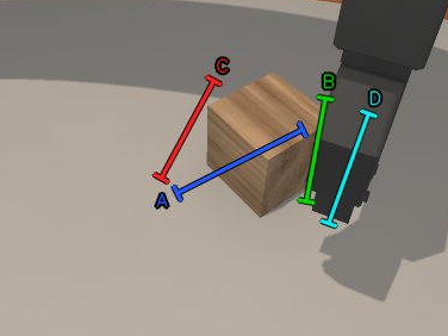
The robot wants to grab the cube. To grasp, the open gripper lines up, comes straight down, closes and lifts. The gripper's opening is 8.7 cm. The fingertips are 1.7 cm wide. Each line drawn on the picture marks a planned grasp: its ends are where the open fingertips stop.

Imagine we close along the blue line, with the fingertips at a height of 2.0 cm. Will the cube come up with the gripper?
Yes.
